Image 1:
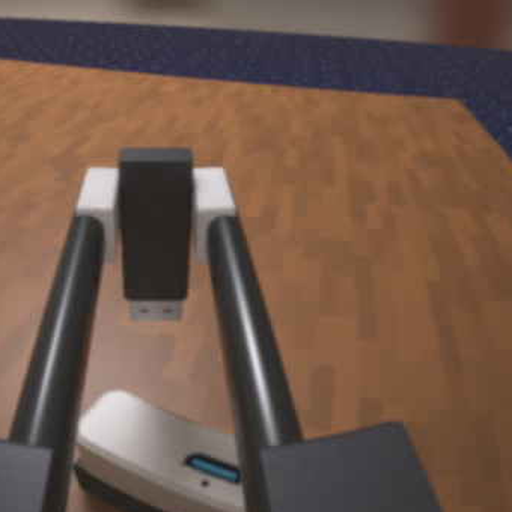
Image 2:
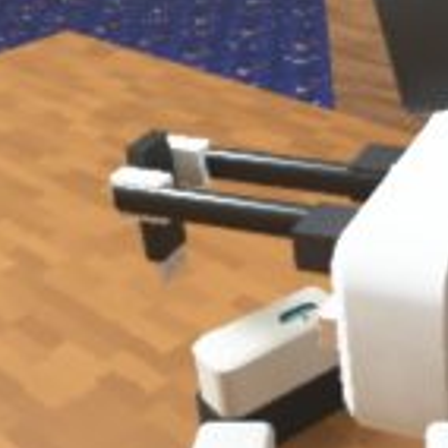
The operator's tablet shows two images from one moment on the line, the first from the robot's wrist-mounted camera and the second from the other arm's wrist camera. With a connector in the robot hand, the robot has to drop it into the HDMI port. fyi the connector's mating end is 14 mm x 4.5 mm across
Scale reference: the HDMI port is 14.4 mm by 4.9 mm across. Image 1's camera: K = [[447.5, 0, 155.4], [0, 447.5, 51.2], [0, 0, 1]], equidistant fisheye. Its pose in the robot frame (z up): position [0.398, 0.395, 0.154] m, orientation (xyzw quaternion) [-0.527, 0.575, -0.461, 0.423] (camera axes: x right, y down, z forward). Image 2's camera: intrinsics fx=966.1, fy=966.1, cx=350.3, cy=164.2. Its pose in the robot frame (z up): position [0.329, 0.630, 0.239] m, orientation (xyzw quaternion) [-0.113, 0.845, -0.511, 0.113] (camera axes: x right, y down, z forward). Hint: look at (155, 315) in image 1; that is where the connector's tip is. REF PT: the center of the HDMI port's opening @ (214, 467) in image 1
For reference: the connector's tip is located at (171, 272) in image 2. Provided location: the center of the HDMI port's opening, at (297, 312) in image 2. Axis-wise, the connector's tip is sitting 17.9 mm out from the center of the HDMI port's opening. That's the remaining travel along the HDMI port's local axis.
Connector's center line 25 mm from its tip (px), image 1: (155, 246)
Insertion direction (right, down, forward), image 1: [0.00, 0.98, 0.22]
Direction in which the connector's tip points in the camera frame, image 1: [0.00, 0.98, 0.22]
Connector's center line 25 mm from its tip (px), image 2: (159, 209)
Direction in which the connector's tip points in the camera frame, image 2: [0.07, 0.89, 0.45]
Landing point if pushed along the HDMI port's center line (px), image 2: (179, 315)
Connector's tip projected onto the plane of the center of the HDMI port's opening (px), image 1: (155, 354)

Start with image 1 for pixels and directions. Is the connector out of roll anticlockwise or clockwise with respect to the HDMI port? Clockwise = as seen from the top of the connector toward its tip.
Anticlockwise

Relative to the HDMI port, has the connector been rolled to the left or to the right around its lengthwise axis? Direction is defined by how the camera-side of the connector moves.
Right

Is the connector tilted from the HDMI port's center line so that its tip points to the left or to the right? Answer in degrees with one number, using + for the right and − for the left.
0

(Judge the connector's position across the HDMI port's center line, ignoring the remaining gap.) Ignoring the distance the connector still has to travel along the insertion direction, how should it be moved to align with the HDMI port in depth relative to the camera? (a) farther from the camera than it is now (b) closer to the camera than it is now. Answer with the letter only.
b

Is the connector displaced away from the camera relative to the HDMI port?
Yes

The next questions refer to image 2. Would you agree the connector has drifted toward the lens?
No

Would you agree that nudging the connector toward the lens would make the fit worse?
No
